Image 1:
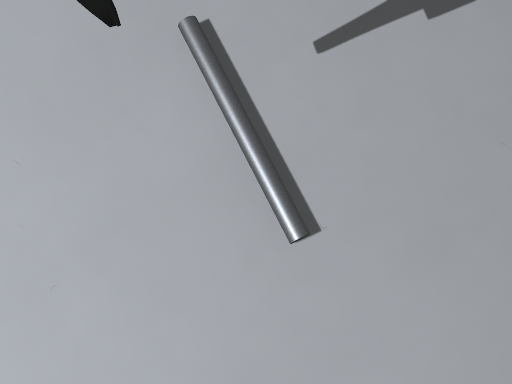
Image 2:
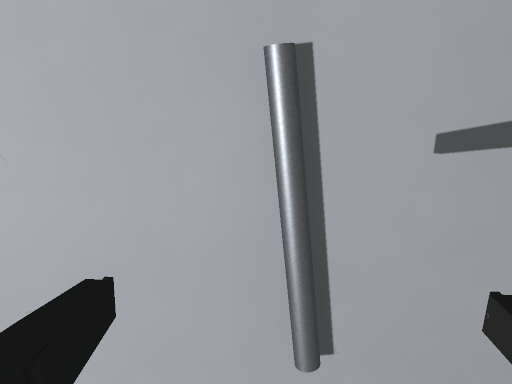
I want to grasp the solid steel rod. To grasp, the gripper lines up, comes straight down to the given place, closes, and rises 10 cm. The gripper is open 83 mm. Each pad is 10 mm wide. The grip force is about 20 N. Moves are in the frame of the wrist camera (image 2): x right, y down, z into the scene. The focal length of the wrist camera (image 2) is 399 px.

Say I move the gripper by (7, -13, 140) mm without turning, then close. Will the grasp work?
Yes
